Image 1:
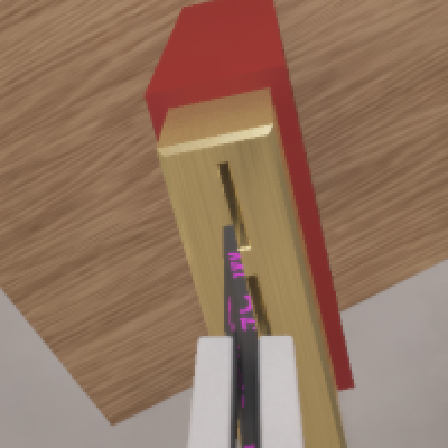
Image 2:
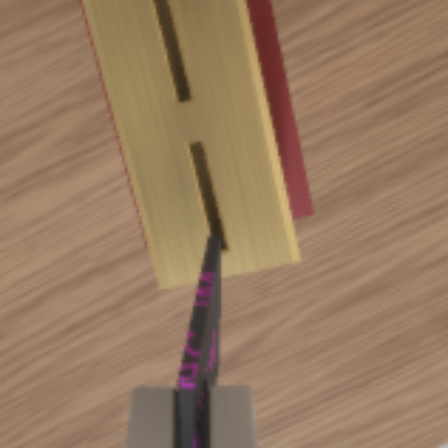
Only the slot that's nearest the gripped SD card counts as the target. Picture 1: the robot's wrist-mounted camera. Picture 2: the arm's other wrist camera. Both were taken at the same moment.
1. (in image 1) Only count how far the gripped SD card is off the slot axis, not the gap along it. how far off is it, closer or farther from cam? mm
closer, 1.6 mm

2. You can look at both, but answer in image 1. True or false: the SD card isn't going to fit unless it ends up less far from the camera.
False

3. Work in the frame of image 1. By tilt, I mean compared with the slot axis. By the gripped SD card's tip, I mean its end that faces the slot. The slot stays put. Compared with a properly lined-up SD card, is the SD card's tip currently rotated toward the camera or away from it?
The tip is rotated 2° away from the camera.

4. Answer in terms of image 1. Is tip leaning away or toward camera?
away

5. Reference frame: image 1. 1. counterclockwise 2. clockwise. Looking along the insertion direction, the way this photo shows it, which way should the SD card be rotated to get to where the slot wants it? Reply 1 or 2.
1

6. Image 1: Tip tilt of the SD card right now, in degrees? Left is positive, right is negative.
+8°

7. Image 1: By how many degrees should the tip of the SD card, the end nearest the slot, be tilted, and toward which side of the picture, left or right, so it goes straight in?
8° to the right
